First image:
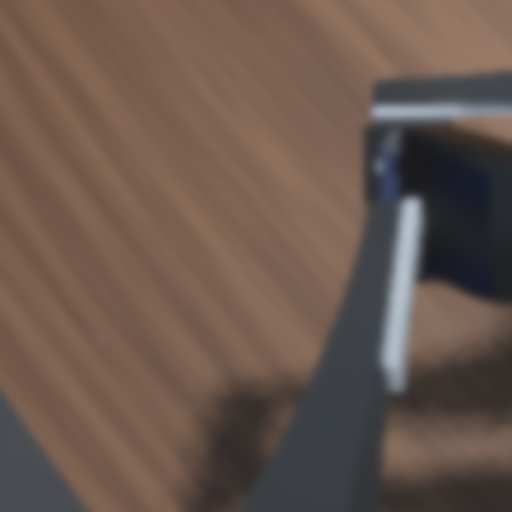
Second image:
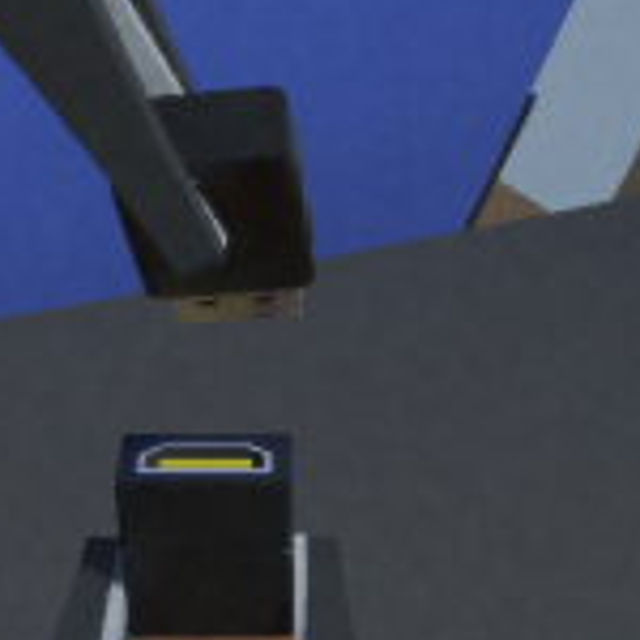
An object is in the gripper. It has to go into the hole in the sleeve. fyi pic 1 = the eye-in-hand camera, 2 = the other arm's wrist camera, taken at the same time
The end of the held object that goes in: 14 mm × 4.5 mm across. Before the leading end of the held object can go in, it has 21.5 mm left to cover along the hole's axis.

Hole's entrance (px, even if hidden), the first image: (402, 195)
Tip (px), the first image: (395, 181)
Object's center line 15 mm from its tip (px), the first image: (450, 203)
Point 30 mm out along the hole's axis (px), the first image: (376, 227)
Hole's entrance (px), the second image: (204, 457)
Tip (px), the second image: (240, 303)
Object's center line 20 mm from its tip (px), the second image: (215, 200)
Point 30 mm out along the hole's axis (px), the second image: (195, 228)
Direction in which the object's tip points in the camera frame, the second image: [0.08, 0.60, 0.80]
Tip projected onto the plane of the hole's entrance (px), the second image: (244, 464)
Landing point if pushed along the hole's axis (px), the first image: (412, 163)

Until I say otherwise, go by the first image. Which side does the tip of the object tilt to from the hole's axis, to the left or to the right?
Left

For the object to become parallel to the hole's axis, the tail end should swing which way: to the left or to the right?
Left

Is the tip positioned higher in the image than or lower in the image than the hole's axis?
Higher

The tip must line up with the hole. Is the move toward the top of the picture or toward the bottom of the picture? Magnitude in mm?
Down, 5.0 mm

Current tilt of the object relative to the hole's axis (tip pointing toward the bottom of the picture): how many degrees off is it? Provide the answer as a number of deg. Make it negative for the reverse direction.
-4

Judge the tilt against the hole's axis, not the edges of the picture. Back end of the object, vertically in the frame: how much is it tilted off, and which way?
4°, down

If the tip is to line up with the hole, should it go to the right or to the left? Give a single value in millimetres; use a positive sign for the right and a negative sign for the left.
-1.5

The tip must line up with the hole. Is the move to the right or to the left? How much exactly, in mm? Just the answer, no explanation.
Left, 1.5 mm

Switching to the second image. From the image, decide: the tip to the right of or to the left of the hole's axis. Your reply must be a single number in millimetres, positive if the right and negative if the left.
4.8

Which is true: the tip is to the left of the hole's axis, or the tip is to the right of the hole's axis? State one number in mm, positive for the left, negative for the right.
-4.8
